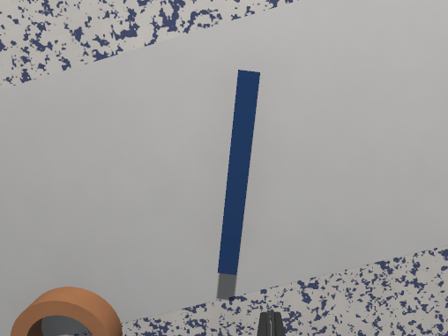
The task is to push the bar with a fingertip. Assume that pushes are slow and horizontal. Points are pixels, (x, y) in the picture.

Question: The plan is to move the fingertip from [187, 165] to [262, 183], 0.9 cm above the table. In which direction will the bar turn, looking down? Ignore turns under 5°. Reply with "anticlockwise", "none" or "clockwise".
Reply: anticlockwise
